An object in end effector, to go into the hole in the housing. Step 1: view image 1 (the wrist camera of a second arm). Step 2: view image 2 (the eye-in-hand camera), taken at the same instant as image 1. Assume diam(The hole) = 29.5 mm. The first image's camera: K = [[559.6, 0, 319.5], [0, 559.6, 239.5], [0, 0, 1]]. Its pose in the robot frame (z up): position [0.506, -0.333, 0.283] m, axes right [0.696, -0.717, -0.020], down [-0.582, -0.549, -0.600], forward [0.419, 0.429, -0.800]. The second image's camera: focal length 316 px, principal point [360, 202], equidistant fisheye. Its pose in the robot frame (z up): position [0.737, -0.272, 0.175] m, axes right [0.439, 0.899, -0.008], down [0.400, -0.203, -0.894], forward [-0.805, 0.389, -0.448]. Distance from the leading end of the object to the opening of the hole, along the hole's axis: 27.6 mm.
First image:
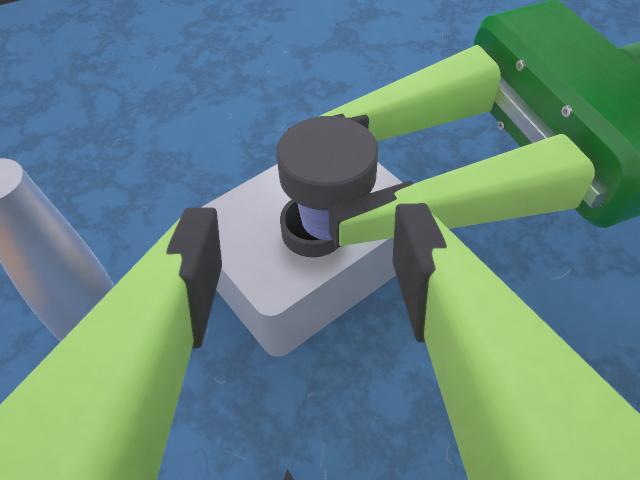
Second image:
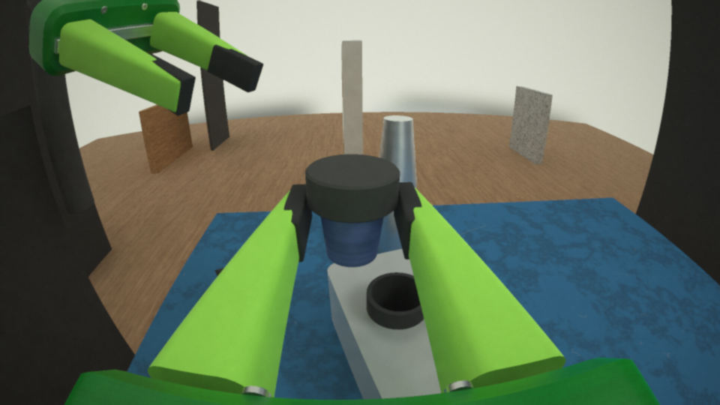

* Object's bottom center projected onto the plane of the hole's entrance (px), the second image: [353, 292]
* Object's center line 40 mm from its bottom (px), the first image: [327, 153]
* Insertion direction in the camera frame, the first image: [0.02, 0.60, 0.80]
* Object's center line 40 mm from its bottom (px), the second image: [352, 175]
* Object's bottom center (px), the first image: [328, 218]
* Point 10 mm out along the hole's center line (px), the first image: [312, 205]
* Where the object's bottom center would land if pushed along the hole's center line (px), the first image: [329, 253]
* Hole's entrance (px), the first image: [313, 217]

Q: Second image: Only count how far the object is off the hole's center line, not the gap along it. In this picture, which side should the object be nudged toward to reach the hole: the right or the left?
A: It should be nudged toward the right.

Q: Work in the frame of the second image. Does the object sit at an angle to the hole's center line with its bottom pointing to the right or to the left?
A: Left

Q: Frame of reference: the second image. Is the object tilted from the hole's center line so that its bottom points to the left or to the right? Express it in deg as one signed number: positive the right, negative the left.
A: -1.6
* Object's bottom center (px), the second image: [351, 251]
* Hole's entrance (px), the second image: [398, 292]

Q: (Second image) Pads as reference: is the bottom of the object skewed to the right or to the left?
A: Left
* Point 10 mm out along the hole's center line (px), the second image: [399, 278]
